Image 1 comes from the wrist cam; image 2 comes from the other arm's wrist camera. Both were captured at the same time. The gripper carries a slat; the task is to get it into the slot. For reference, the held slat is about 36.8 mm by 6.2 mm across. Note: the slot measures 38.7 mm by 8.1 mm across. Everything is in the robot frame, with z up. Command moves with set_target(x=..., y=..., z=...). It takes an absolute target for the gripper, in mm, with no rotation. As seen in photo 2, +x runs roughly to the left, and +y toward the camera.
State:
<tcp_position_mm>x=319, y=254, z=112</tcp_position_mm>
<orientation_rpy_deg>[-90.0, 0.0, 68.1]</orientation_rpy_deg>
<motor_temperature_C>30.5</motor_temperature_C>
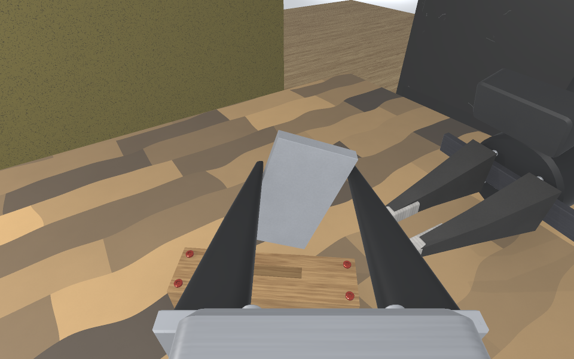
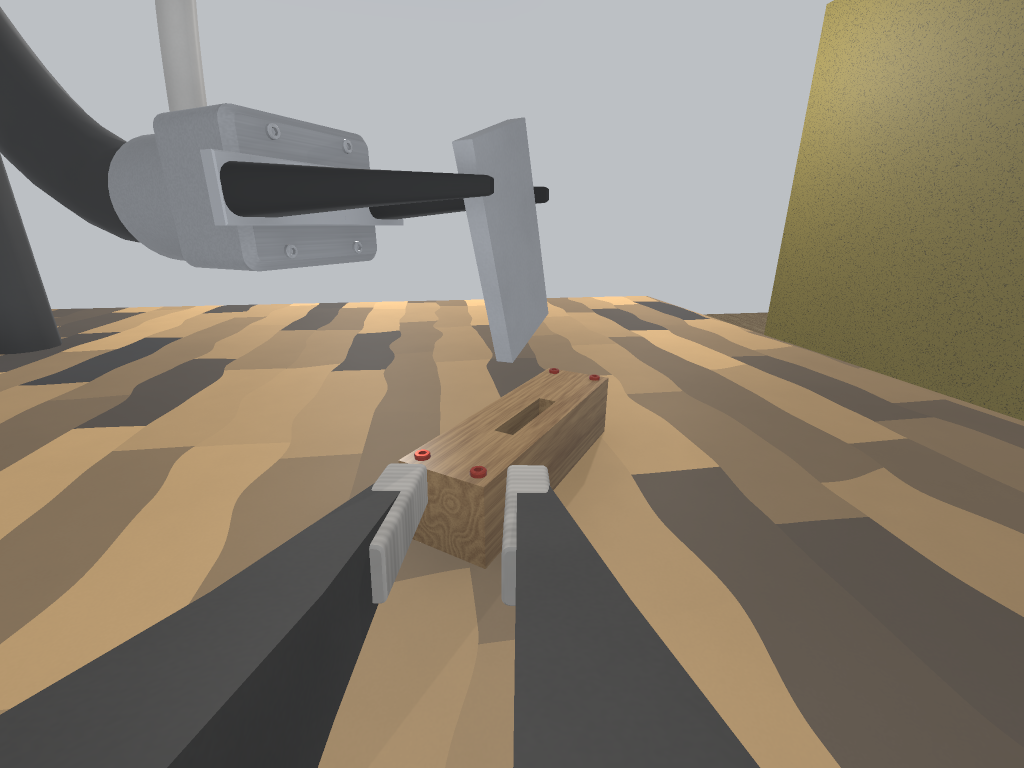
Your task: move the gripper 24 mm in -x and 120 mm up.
set_target(x=295, y=254, z=232)

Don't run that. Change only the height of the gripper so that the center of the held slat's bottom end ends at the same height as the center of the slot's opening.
set_target(x=319, y=254, z=79)
